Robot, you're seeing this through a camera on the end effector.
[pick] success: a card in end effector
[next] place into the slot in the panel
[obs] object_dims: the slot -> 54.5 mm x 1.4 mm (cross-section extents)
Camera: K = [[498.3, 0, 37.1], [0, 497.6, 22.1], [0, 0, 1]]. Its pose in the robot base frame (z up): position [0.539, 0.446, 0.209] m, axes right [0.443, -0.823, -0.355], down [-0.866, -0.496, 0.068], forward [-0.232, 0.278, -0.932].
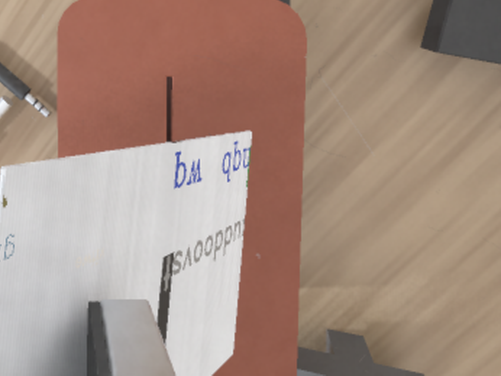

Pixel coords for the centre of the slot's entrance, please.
(168, 170)
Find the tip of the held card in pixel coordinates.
(241, 240)
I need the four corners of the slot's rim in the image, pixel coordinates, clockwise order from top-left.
(166, 80), (171, 80), (169, 259), (164, 258)
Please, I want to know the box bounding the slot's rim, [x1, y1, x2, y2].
[164, 80, 171, 259]
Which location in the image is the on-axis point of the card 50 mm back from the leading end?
(135, 302)
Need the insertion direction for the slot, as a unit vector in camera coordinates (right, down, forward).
[0.36, -0.07, 0.93]
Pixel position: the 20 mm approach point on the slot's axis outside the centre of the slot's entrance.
(159, 198)
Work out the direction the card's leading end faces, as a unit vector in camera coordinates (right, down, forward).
[0.67, 0.11, 0.74]
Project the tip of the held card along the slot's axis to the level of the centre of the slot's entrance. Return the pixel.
(239, 214)
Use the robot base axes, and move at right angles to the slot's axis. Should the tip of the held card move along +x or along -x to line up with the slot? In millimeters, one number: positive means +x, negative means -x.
-0.7
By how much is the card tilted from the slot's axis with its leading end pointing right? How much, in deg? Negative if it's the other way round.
+22
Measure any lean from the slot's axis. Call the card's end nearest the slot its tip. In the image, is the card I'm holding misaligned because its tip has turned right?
Yes
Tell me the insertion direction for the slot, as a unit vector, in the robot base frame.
[0.00, 0.00, -1.00]
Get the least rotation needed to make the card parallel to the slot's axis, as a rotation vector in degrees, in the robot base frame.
[24, 2, 0]
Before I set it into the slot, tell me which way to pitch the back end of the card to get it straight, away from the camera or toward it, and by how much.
Away from the camera by 8°
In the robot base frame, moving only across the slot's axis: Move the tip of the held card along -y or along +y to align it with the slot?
+y
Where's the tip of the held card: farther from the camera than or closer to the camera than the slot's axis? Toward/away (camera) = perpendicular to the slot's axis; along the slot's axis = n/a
farther
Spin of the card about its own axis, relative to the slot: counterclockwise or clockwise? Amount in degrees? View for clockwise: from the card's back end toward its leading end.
clockwise, 2°
